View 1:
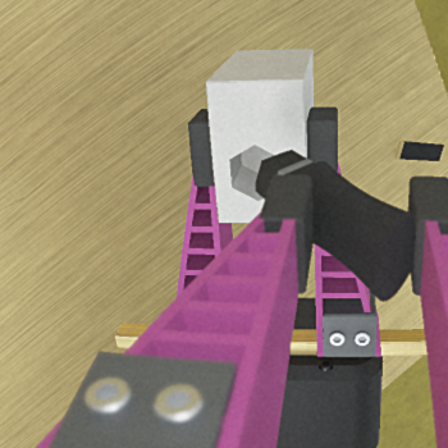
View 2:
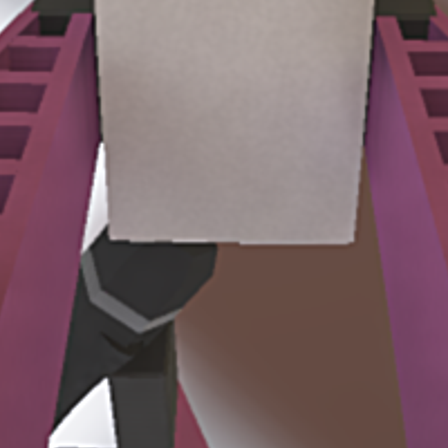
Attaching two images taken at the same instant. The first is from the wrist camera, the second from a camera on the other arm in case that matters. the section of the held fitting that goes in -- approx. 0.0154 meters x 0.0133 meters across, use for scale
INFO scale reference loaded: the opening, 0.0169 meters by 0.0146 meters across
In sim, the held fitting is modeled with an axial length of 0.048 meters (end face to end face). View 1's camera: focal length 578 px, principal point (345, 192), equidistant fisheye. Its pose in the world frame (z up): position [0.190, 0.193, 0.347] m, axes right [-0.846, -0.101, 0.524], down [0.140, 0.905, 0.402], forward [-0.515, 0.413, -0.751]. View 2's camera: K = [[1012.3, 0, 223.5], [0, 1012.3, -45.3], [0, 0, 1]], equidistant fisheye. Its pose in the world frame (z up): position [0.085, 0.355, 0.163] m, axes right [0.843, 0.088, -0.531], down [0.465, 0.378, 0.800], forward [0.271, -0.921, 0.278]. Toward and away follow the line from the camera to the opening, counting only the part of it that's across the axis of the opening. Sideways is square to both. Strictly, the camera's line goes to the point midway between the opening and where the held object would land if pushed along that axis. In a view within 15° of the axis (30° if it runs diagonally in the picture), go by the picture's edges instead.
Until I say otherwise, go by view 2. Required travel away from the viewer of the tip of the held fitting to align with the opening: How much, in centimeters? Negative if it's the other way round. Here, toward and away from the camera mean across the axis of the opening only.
-0.6
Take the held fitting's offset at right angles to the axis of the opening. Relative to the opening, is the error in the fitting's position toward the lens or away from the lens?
Away from the lens
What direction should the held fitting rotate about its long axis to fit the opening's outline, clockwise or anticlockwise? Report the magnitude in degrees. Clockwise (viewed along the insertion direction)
21° anticlockwise
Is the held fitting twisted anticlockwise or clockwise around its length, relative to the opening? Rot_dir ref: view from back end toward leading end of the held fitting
clockwise
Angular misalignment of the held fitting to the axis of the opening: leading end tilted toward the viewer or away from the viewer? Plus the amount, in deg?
1° toward
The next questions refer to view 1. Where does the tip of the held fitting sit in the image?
(275, 174)
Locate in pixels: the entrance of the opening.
(256, 173)
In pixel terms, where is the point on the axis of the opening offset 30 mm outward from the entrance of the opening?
(237, 224)
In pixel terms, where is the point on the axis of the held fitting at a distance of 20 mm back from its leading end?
(318, 203)
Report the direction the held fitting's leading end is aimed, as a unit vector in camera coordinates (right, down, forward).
[-0.56, -0.35, 0.75]
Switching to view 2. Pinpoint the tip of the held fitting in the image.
(182, 224)
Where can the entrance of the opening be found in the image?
(238, 163)
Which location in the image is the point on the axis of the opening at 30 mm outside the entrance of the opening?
(235, 345)
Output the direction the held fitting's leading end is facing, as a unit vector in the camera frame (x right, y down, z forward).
[0.57, -0.76, -0.31]
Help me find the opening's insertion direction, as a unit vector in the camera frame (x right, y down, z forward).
[0.01, -0.93, -0.38]
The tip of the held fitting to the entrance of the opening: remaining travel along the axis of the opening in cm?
1.3 cm
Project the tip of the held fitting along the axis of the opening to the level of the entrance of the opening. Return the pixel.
(180, 137)
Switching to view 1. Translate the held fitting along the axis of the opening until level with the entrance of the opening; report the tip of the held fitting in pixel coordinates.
(281, 154)
